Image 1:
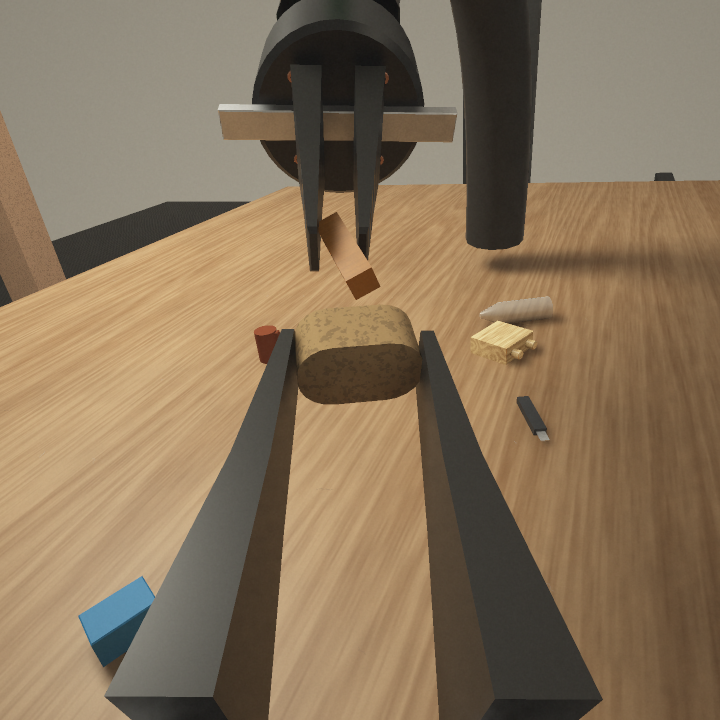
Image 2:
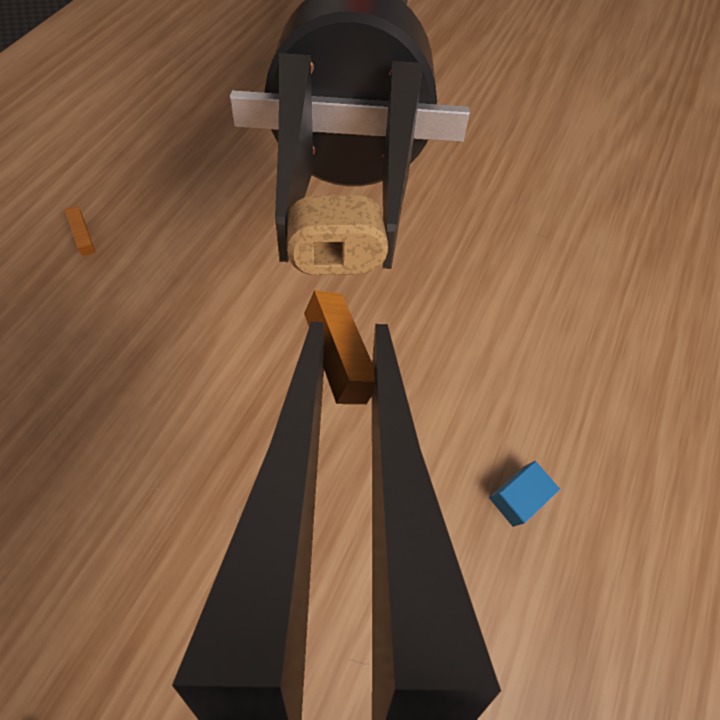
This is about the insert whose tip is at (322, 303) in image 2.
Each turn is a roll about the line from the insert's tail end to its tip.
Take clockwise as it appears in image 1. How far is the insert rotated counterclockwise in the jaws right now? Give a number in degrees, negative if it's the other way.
22
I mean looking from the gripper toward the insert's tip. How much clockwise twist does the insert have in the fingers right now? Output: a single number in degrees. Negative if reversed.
22
